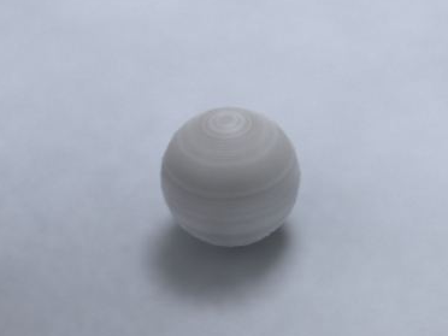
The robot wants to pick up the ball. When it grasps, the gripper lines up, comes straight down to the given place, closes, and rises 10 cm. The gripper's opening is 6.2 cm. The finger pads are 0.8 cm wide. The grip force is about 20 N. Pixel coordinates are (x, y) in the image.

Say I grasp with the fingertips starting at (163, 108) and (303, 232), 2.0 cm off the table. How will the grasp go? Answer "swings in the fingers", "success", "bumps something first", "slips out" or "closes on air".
success
